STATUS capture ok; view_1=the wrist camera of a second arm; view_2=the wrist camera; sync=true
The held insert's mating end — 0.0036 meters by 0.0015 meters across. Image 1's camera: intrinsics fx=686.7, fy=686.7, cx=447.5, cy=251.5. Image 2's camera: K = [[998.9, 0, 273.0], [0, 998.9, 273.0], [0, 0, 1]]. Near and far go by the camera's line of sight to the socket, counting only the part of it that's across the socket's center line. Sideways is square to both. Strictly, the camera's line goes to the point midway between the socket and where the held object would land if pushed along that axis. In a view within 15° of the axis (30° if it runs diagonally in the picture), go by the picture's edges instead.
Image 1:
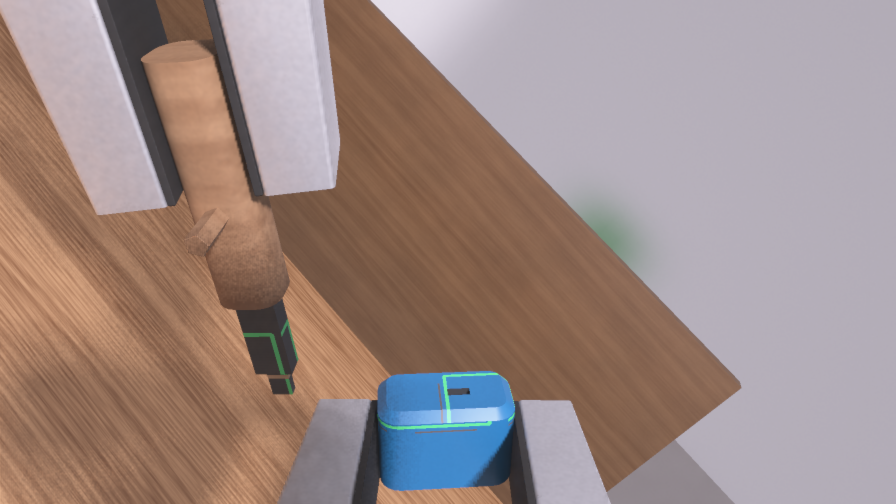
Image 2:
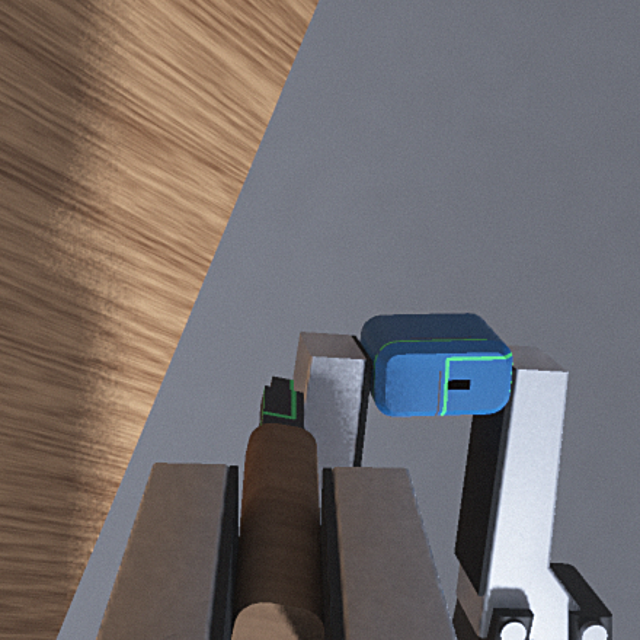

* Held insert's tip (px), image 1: (284, 391)
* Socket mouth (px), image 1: (458, 391)
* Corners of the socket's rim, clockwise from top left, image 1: (446, 388), (469, 387), (470, 394), (447, 395)
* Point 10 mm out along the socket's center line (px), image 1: (459, 342)
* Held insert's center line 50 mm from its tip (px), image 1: (204, 114)
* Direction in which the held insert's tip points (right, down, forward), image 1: [0.08, 0.84, 0.54]
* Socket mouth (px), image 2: (458, 384)
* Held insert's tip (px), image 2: (282, 381)
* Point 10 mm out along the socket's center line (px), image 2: (475, 409)
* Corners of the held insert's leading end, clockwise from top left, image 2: (272, 375), (293, 379), (291, 387), (270, 383)
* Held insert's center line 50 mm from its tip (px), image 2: (278, 587)
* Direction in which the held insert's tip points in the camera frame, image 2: [0.02, -0.38, 0.92]
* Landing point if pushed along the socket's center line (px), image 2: (281, 380)
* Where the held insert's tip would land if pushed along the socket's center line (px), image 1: (284, 393)

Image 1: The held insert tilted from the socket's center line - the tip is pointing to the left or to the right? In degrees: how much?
Right, 6°

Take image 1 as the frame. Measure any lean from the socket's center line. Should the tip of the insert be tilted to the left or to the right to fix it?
The tip should be tilted to the left.

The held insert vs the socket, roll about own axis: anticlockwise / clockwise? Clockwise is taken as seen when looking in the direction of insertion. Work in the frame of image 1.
Clockwise

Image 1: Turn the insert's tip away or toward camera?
toward

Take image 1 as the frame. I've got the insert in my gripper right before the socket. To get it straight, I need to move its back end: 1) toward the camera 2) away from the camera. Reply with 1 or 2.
2
